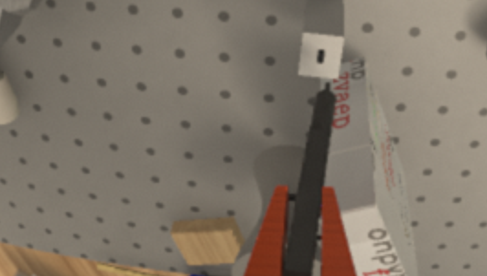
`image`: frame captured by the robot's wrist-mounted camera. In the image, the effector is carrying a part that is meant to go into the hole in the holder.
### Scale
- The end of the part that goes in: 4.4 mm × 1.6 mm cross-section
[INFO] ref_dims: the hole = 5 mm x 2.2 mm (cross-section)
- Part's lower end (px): (327, 88)
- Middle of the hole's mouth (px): (320, 56)
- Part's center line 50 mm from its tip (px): (306, 223)
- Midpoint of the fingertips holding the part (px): (305, 197)
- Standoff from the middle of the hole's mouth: 1.1 cm
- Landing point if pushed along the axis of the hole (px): (328, 67)
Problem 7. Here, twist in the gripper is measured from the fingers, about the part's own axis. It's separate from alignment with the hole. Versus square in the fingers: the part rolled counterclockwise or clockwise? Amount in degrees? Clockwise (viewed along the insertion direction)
Hard to tell from this view: somewhere between 28° clockwise and 7° counterclockwise. A closer look or another angle would help.
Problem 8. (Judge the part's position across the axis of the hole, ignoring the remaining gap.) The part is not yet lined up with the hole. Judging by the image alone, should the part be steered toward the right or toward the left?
Toward the left
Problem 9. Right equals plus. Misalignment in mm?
2 mm
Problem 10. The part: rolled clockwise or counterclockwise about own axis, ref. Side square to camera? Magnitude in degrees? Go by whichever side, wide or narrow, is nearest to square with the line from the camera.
Hard to tell from this view: somewhere between 21° clockwise and 13° counterclockwise. A closer look or another angle would help.
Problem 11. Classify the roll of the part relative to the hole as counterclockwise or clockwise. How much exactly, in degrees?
Hard to tell from this view: somewhere between 23° clockwise and 11° counterclockwise. I'd look again from closer, or from another side.
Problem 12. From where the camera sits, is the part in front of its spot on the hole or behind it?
behind
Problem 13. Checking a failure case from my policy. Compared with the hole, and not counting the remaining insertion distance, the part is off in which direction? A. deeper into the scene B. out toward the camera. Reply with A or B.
A
